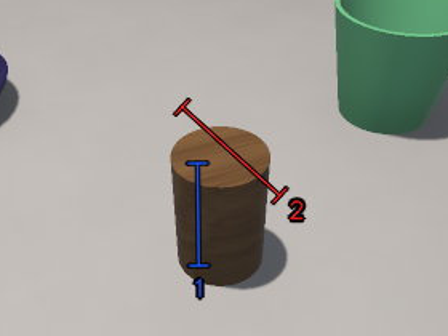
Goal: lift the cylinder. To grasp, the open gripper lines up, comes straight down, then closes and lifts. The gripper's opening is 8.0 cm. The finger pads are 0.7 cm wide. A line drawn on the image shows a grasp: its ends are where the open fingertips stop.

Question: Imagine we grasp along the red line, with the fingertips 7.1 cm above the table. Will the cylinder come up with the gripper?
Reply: No.
